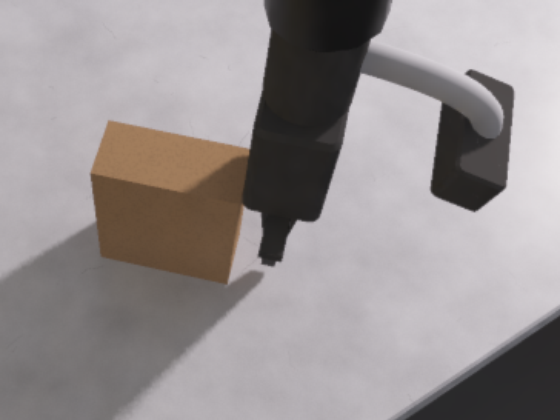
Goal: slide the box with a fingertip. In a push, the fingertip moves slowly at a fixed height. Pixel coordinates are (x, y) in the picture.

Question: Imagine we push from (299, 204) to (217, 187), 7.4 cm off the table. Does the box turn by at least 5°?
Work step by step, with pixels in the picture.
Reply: In the picture, it goes mostly left.
The center of mass is at (171, 207). Projected to the push's height, it's at (171, 178).
The push's line passes through the center of mass.
Pushing left, through the center of mass, slides it with almost no turn.
Answer: No.
